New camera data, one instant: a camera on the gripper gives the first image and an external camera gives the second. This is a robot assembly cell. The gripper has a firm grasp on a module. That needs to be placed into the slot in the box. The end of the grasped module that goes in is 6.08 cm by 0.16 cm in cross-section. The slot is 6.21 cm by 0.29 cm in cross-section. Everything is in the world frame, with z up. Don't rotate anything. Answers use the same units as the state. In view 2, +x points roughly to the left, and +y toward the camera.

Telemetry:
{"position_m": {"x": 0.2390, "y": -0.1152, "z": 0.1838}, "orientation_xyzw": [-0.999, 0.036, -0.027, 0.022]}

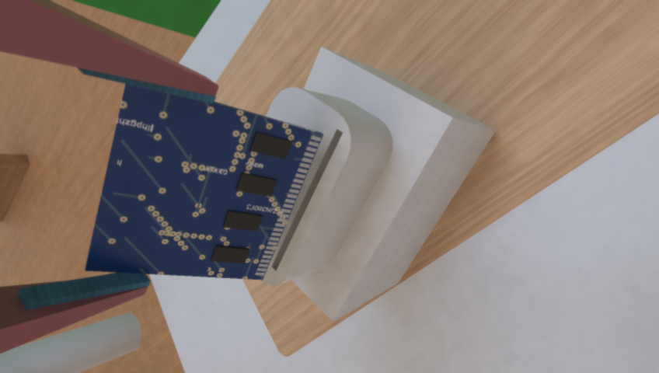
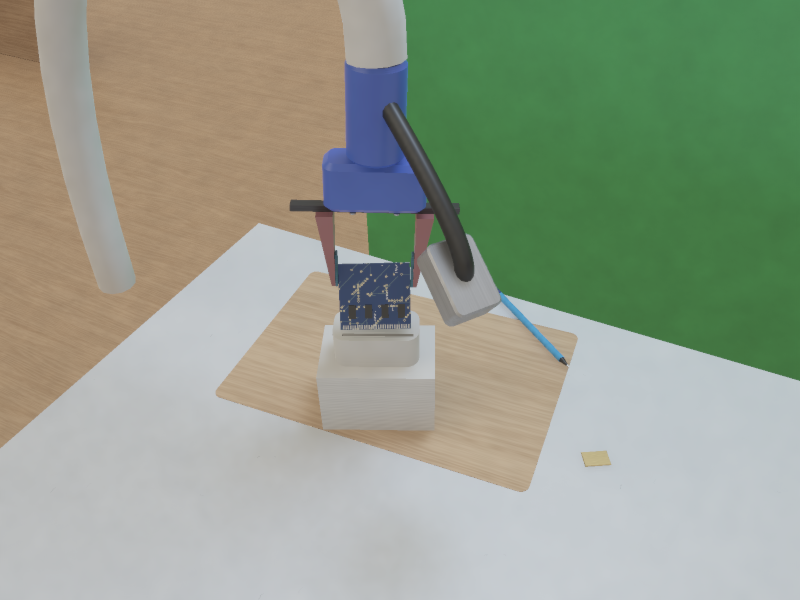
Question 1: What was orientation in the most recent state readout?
[-0.999, 0.036, -0.027, 0.022]
